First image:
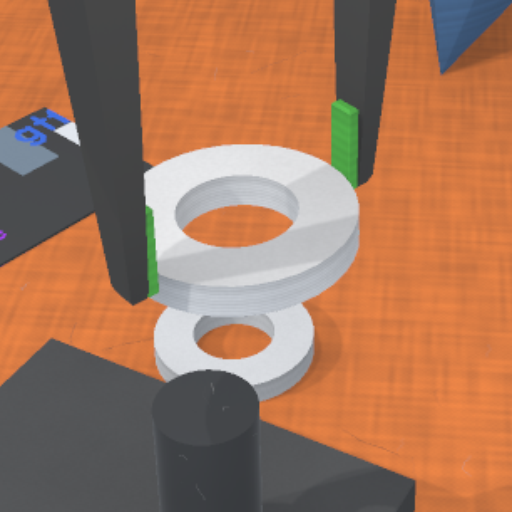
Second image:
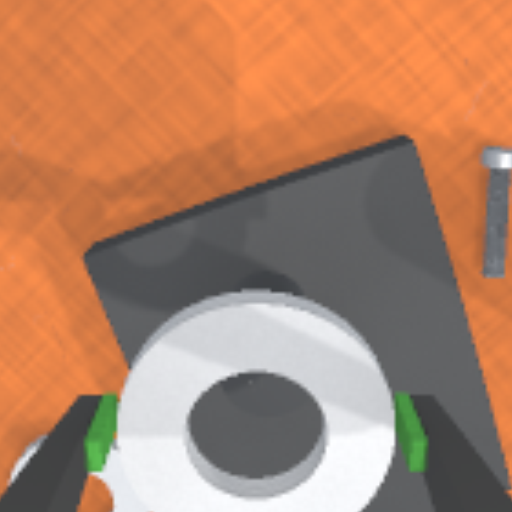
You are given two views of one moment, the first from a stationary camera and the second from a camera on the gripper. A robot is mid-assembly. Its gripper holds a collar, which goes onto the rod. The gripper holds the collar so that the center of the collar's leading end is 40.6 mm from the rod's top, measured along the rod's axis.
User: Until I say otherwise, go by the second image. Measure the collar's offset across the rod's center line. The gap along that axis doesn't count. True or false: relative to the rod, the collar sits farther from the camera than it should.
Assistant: False
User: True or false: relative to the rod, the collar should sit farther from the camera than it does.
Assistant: True
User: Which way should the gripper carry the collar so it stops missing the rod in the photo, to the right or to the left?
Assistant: It should carry it to the right.
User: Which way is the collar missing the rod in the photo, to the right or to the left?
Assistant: It's missing it to the left.
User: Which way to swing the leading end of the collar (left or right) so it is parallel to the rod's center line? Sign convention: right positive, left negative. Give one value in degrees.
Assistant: 1
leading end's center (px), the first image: [239, 240]
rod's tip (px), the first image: [205, 406]
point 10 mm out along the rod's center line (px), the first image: [203, 364]
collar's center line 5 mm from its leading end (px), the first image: [237, 215]
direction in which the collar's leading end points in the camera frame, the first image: [0.01, 0.86, 0.52]
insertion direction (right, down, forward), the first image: [-0.01, 0.85, 0.53]
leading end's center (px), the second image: [255, 418]
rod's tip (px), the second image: [268, 371]
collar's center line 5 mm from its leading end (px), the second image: [256, 434]
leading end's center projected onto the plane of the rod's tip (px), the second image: [255, 330]
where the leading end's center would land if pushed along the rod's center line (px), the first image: [245, 424]
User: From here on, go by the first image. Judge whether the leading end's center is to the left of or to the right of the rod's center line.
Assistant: right
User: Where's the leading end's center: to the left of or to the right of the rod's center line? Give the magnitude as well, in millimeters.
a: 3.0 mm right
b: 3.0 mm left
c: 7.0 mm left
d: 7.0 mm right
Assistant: d
